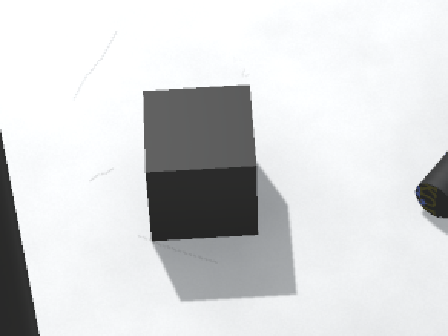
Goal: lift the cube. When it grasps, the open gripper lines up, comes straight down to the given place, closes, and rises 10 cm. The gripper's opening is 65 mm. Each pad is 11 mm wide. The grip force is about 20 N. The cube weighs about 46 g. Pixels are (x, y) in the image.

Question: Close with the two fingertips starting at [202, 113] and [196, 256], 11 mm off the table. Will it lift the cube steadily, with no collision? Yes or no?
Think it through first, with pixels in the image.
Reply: Way in: clear.
The fingers overlap it by 26 mm from their tips.
Width at the pads: 37 mm
Once gripped, the pads press on it head-on.
Weight: about 46 g
Center of mass: [200, 163], 1 mm horizontally from the middle of where it's gripped
The pads can hold that.
Answer: Yes
